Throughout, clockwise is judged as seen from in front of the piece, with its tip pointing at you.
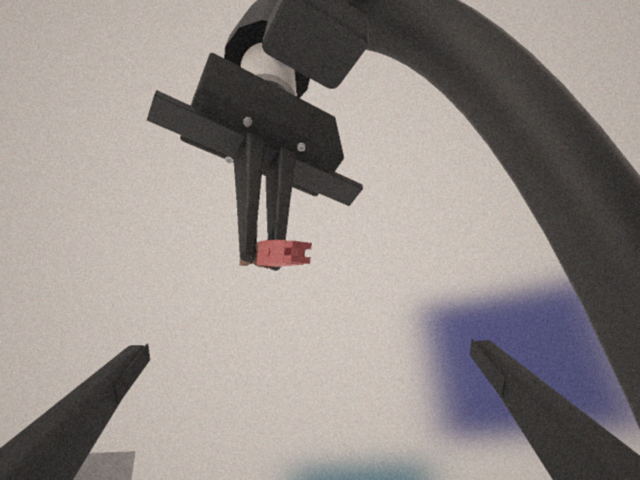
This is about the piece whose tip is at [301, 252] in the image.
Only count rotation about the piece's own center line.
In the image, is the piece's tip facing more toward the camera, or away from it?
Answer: Toward

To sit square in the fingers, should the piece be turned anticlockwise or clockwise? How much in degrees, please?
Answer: 11.7° clockwise
